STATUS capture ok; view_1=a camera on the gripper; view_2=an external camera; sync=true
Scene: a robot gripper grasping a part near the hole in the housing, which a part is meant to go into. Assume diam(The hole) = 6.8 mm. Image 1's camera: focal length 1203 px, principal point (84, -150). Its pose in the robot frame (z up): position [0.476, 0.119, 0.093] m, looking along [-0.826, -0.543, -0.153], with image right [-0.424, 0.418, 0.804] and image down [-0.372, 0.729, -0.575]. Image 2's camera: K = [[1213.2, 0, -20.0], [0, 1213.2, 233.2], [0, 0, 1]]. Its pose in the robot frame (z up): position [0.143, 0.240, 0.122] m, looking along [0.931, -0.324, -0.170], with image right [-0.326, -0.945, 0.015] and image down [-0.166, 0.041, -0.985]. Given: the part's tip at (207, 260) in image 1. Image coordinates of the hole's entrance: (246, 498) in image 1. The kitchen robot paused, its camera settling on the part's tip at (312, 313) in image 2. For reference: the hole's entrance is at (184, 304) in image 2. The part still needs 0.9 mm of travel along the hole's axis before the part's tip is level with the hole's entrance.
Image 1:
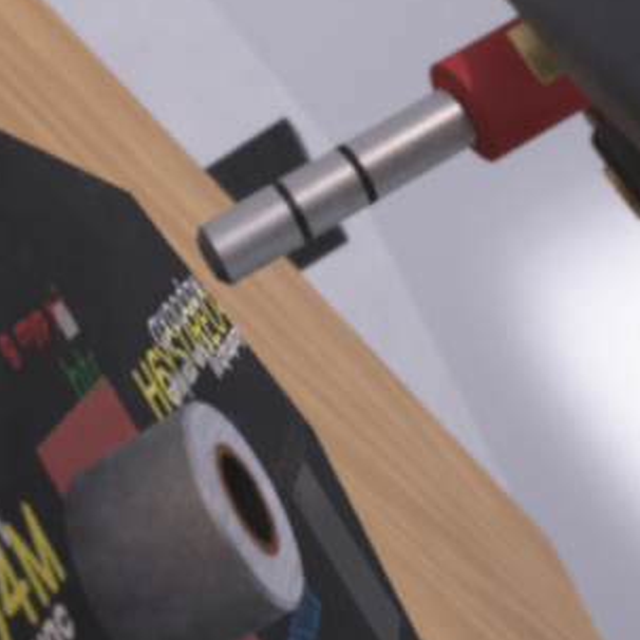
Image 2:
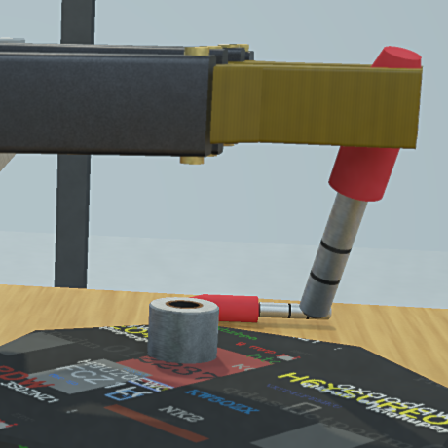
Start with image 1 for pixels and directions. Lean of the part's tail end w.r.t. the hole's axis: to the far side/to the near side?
Far side
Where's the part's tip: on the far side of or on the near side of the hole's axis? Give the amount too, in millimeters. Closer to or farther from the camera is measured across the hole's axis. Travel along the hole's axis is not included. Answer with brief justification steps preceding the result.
Image 1: tip at (207, 260), hole at (246, 498)
Image 2: tip at (312, 313), hole at (184, 304)
Let g be the gap along the axis, d the offset away from image 1's camera, and s the offset downward in image 1
s ≈ -17.5 mm
In image 1 it looks 7.1 mm out along the axis: 0.95 g + 0.31 d + 0.03 s = 7.1
In image 2 it looks 27.2 mm across the axis (right is positive): 0.63 d - 0.78 s = 27.2
Solving: g = 1.0 mm, d = 21.5 mm
=> 21.5 mm to the far side
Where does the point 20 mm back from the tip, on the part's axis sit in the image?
(379, 160)
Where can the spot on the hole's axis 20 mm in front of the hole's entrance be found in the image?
(472, 363)
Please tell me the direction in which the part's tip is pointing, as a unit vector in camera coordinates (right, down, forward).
[-0.88, 0.45, -0.16]
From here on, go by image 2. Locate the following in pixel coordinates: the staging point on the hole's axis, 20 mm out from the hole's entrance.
(188, 215)
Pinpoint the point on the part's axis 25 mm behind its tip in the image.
(347, 210)
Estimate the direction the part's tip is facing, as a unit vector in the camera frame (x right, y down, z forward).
[-0.16, 0.87, 0.46]
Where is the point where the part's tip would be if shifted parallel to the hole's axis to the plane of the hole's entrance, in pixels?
(312, 317)
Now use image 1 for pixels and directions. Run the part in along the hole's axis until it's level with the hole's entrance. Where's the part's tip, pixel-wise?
(199, 265)
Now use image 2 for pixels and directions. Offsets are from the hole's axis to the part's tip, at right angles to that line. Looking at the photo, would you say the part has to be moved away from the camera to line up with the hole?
Yes
